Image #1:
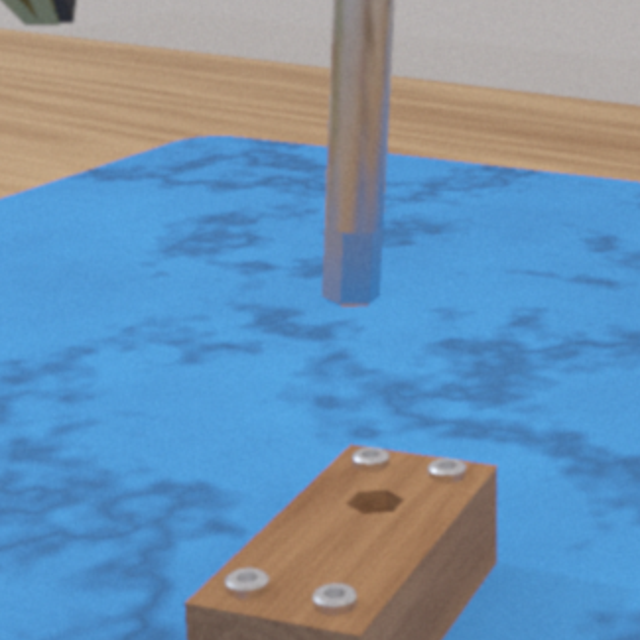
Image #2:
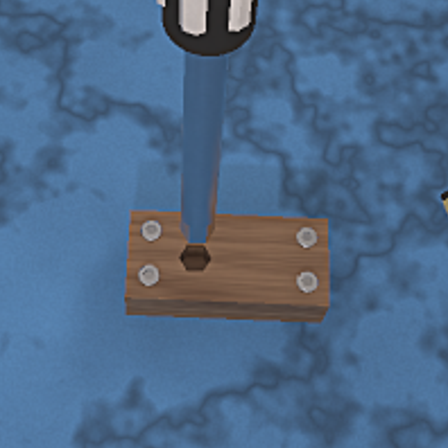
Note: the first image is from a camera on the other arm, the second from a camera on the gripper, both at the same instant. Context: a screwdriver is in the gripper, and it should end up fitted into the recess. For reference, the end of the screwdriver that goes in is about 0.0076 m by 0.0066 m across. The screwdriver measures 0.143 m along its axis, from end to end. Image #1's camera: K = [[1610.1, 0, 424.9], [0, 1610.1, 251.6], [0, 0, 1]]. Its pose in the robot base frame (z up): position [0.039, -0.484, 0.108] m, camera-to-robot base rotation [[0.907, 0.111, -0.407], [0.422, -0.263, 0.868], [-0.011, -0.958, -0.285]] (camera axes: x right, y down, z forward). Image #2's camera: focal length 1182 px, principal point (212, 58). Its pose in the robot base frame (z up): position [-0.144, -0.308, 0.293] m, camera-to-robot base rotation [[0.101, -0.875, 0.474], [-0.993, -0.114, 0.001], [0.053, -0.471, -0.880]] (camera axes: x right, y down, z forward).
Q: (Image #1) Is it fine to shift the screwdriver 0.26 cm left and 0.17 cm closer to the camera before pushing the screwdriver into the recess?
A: Not yet. That move goes the wrong way. Swing the screwdriver's upper end 4° left, pivoting on its tip. Move the screwdriver 0.26 cm right and 0.17 cm closer to the camera. Then slide it straight in.
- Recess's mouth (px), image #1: (375, 501)
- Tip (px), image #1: (350, 299)
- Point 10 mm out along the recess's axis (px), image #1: (373, 432)
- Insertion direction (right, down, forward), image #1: [0.01, 0.96, 0.29]
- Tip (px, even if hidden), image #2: (197, 230)
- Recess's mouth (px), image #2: (195, 257)
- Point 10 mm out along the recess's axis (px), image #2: (197, 244)
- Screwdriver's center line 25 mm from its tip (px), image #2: (199, 181)
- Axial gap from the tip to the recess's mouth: 2.79 cm
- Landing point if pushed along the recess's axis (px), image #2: (192, 269)
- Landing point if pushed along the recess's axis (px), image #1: (355, 496)
